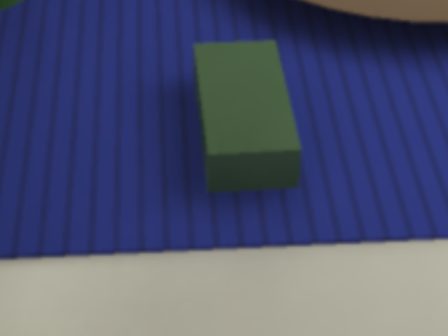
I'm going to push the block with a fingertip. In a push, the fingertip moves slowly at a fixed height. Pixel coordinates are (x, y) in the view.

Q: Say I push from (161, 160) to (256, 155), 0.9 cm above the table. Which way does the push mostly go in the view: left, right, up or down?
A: right

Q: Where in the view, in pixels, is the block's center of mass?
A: (243, 111)

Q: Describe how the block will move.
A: It slides, and turns counterclockwise by about 35° (seen from above).
